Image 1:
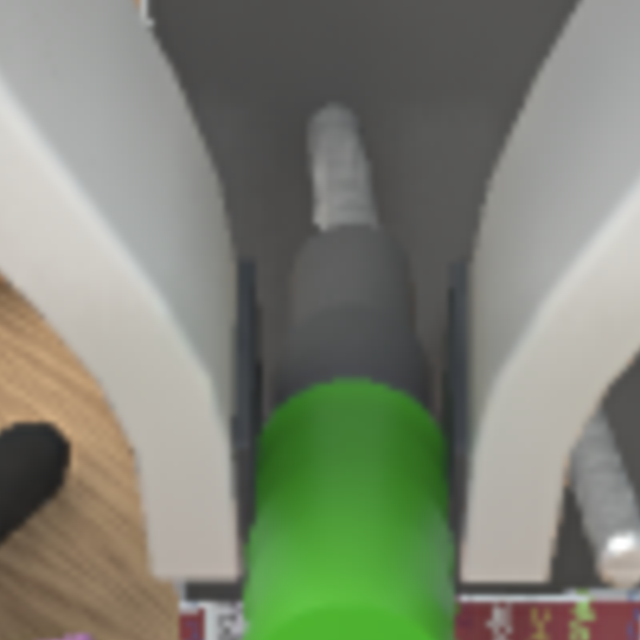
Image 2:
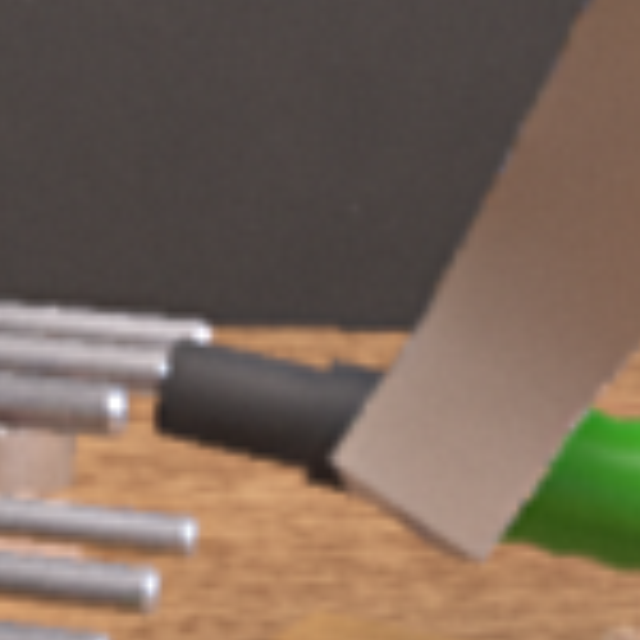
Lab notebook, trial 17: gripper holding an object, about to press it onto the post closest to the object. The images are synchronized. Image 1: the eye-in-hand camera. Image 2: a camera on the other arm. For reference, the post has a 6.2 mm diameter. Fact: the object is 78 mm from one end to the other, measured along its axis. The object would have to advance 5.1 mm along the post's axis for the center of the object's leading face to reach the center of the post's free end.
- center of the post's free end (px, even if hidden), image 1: (362, 301)
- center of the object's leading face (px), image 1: (353, 282)
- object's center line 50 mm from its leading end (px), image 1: (349, 613)
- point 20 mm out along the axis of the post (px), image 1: (377, 388)
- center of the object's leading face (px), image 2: (169, 385)
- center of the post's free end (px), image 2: (123, 412)
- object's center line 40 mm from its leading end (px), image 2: (538, 472)
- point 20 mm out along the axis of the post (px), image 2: (305, 430)
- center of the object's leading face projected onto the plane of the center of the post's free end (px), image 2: (123, 381)
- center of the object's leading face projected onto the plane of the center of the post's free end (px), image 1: (349, 261)
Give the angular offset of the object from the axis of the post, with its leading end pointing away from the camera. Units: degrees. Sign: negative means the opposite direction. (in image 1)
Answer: -6
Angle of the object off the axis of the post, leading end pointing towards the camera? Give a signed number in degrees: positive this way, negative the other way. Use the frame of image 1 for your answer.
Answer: +6
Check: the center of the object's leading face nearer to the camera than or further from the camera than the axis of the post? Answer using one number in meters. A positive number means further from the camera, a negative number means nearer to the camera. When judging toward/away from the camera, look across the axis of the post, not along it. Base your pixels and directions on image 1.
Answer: -0.0038
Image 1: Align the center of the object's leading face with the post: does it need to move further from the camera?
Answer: yes
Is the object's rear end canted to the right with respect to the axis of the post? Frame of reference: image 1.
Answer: no
